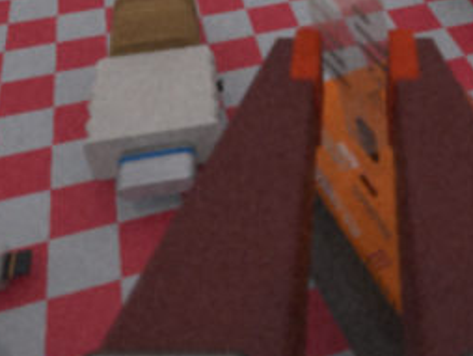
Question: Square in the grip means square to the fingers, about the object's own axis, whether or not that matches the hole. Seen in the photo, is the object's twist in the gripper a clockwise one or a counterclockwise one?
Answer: It's a counterclockwise twist.
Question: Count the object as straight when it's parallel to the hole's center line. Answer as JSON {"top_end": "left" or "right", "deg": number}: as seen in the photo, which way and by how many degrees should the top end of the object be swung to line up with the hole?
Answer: {"top_end": "right", "deg": 9}
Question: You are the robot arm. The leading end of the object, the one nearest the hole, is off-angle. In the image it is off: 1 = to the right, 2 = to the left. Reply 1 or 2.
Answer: 1
